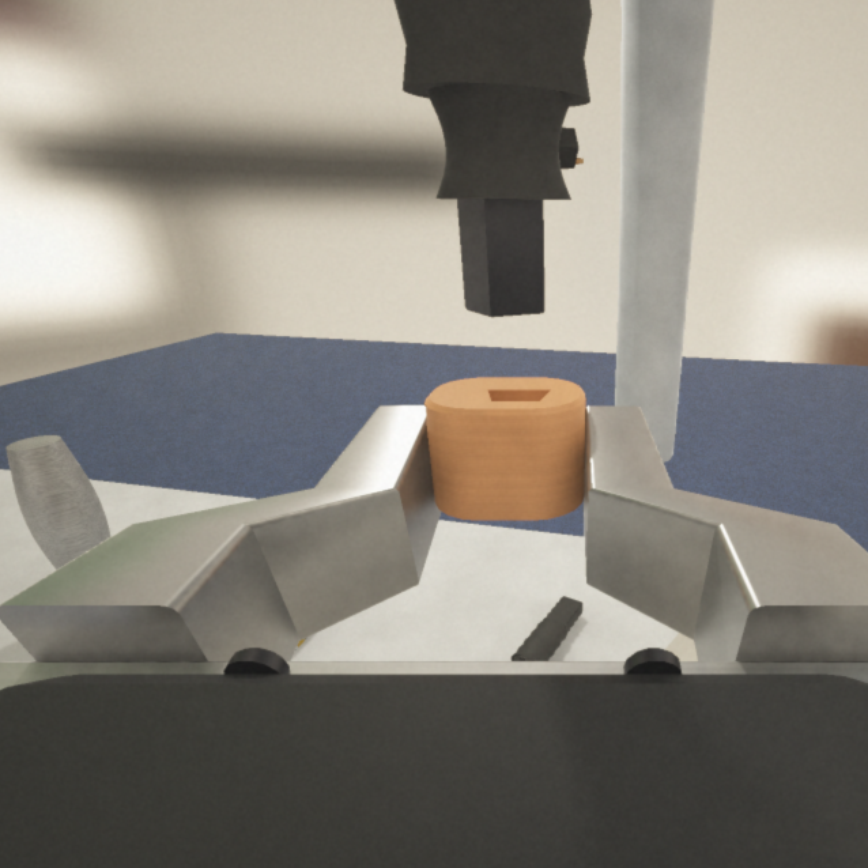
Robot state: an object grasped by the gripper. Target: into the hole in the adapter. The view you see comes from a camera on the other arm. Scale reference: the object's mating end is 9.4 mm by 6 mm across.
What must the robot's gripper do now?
Swing the object's back end 2° away from the camera, pivoting on its leading end. Turn it 25° clockwise, as seen from its back end. Move the object 1 mm right and 13 mm away from the camera. Then push it straight in.
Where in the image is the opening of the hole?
(517, 395)
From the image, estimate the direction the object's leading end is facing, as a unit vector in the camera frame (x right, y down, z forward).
[0.00, 0.91, 0.42]
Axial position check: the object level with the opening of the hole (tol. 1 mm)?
no
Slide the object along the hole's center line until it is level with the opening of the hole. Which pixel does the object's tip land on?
(514, 422)
